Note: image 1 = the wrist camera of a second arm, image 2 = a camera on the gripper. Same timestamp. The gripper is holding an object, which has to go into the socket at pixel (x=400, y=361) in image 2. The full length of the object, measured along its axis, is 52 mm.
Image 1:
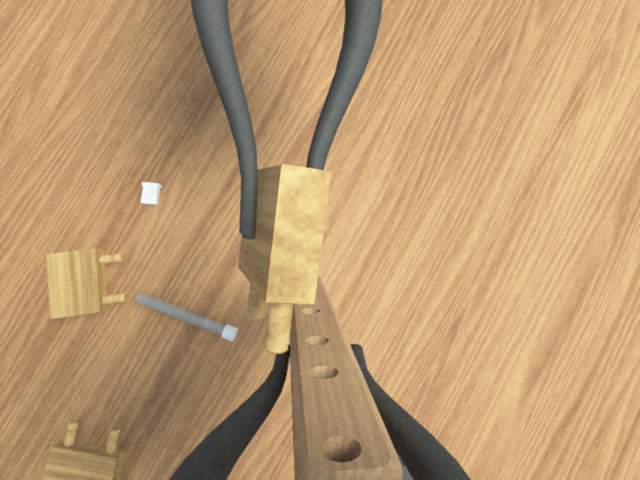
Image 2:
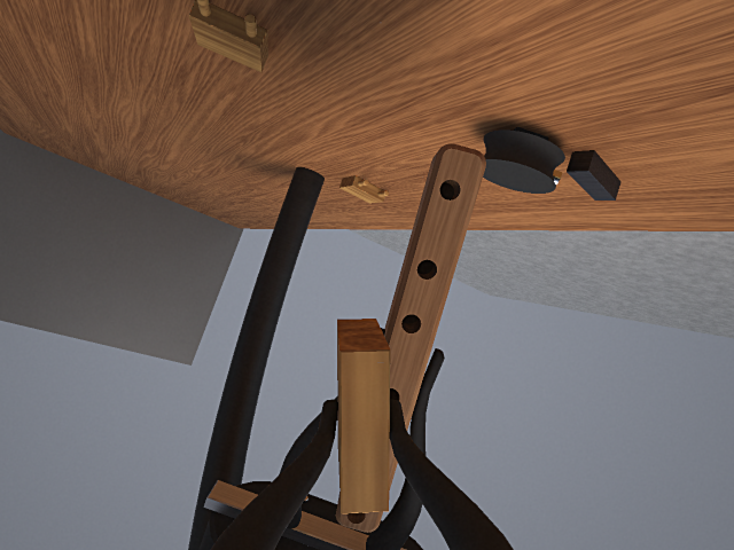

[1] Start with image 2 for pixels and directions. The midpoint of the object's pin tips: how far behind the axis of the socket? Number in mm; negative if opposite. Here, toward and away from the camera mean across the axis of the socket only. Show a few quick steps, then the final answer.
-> Image 2: leading end at (354, 368), socket at (400, 361)
Image 1: leading end at (264, 332), socket at (313, 324)
Let g be the gap along the axis, d the offset away from image 2's camera, and s the offset to the right in image 2
s ≈ -17.6 mm
In image 2 it looks 1.8 mm out along the axis: 0.31 g + 0.94 d + 0.15 s = 1.8
In image 1 it looks -2.3 mm out along the axis: 0.94 g - 0.32 d + 0.08 s = -2.3
Solving: g = 0.6 mm, d = 4.5 mm
So: +4.5
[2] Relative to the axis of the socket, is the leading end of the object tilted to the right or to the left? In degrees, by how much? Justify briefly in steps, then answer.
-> Leading end at (354, 368)
50 mm back along its center line: (364, 430)
If it were straight, that would be at (340, 428)
The difference has a component of 24.3 px to the right
At about 3.61 px/mm, that's 24.3 / 3.61 = 6.7 mm
Its tail end leans asin(6.7 / 50) = 8° that way, so its leading end points to the left
So: 8 degrees left
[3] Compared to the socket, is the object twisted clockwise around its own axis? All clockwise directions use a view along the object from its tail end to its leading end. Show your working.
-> Across its leading end, its midline runs from (345, 369) to (362, 368)
Matched to the socket, that would run from (346, 367) to (362, 370)
So it's rolled about 15° anticlockwise
So: No
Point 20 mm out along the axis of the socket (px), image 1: (313, 267)
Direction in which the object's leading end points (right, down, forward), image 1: [-0.13, 0.99, 0.09]
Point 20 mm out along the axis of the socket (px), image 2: (402, 379)
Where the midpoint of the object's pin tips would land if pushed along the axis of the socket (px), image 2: (354, 368)
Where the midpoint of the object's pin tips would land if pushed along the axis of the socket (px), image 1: (264, 333)
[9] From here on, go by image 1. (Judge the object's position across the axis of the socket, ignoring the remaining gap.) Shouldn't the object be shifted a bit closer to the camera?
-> No
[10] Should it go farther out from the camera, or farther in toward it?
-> Farther out from the camera, 7.9 mm.
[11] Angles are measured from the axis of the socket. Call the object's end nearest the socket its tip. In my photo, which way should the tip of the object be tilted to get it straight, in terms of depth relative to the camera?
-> Away from the camera
